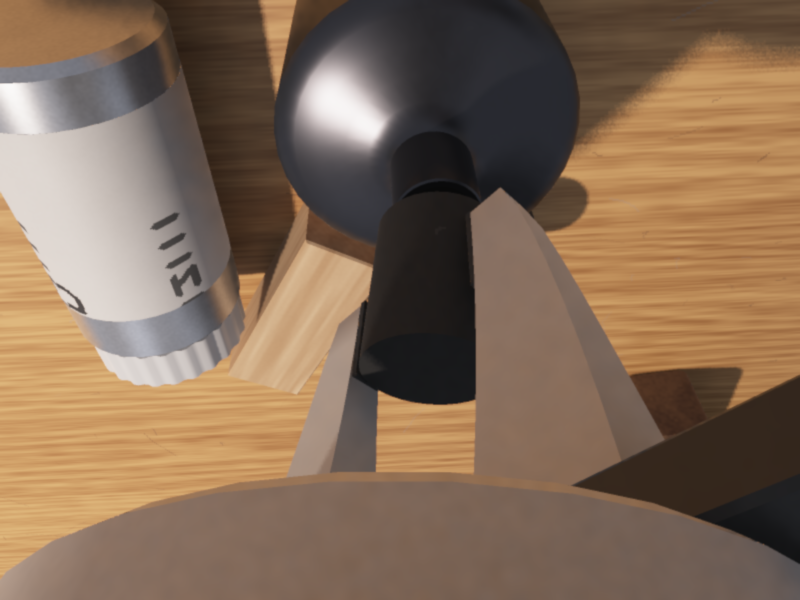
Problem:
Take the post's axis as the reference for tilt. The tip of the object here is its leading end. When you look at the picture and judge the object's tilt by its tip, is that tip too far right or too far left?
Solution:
The tip is too far right.

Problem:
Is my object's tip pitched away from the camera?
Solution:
No.

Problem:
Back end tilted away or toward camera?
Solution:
away
